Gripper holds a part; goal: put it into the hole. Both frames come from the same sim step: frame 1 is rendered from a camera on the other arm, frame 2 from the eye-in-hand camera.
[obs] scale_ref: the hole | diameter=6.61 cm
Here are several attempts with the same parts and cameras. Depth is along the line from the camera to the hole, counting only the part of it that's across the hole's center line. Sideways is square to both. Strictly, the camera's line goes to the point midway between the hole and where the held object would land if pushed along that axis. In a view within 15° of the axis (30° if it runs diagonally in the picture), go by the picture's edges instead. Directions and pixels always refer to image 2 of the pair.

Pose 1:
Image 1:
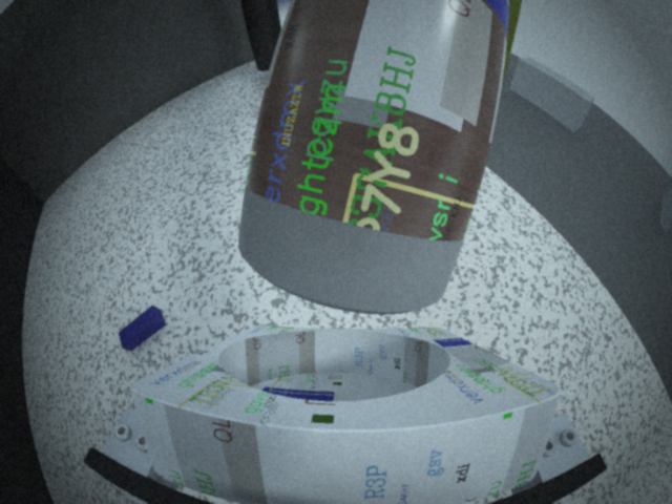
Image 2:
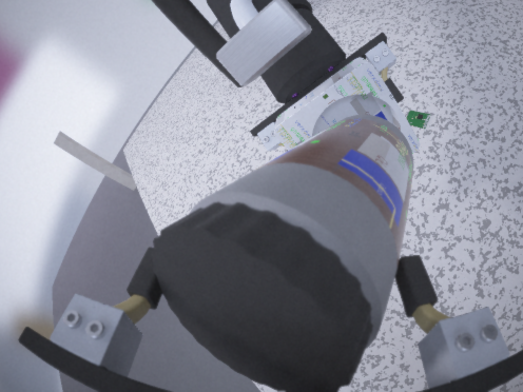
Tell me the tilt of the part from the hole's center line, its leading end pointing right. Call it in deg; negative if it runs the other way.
18
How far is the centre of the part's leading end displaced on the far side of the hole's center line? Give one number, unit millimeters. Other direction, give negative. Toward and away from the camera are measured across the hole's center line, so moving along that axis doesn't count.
3

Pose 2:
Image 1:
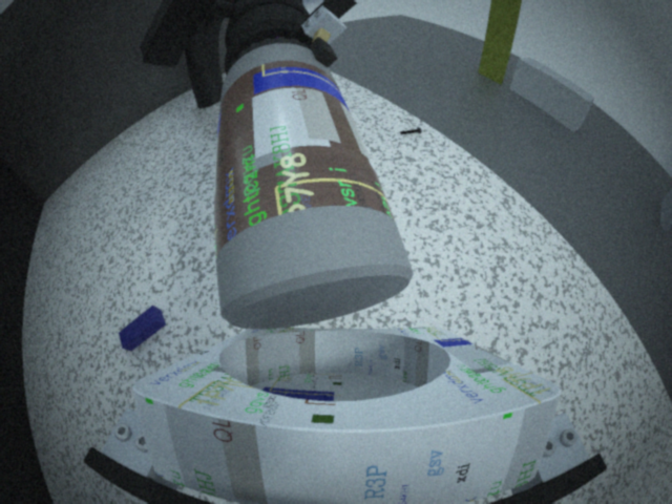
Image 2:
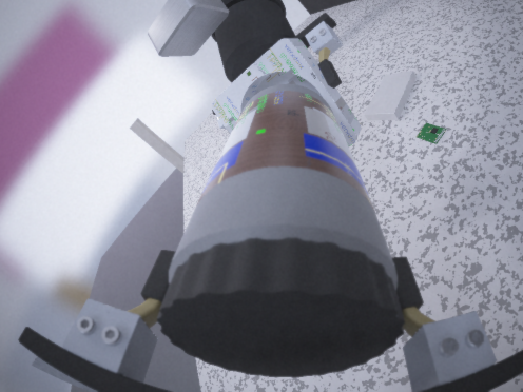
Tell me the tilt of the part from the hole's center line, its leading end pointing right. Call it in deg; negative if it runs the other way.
-21
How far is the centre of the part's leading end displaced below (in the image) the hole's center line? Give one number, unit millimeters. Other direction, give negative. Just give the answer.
3
